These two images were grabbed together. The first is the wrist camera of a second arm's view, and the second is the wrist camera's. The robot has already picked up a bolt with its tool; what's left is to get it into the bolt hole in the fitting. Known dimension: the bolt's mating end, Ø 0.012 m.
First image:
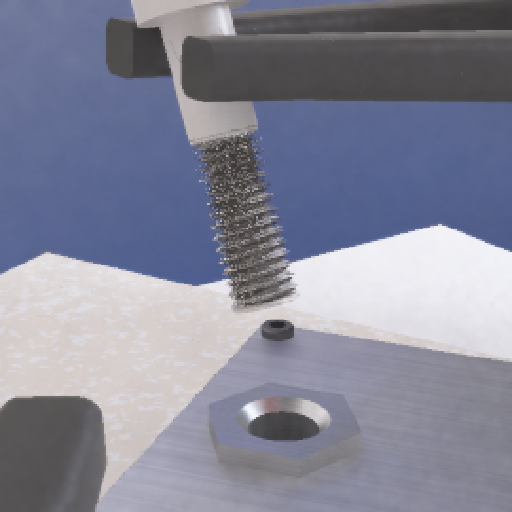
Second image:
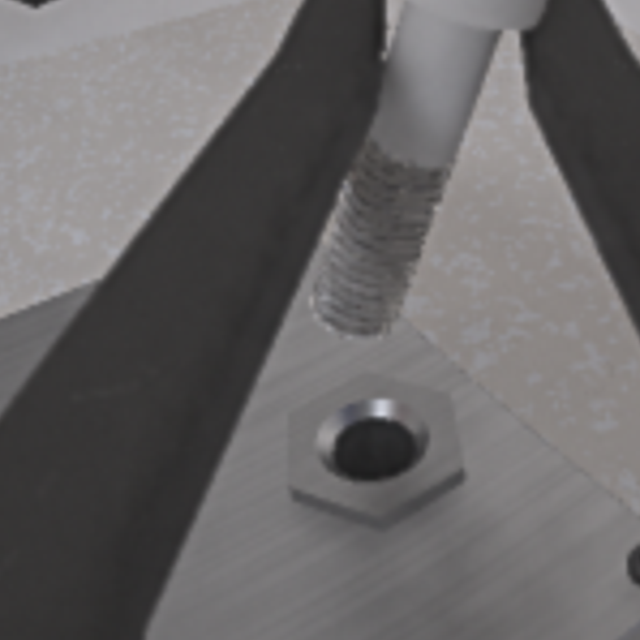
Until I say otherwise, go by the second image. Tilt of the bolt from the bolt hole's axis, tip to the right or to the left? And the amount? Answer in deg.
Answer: 22 deg left
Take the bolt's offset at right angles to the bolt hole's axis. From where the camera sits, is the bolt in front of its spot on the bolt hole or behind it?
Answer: behind
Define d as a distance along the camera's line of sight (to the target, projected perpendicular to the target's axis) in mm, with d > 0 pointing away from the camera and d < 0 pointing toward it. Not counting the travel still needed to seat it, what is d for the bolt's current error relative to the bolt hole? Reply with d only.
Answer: 4.0
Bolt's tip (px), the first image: [266, 304]
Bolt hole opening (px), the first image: [283, 418]
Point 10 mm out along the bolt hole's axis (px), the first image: [284, 367]
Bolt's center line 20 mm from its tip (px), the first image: [237, 187]
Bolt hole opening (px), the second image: [372, 439]
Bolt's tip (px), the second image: [352, 313]
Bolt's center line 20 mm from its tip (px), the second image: [392, 197]
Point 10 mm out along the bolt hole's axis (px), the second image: [363, 396]
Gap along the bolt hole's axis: 2.26 cm
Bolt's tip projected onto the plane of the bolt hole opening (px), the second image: [373, 419]
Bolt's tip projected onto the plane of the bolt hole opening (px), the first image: [264, 424]
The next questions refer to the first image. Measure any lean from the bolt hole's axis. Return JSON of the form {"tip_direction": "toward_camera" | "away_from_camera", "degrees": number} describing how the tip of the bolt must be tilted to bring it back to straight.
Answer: {"tip_direction": "away_from_camera", "degrees": 16}
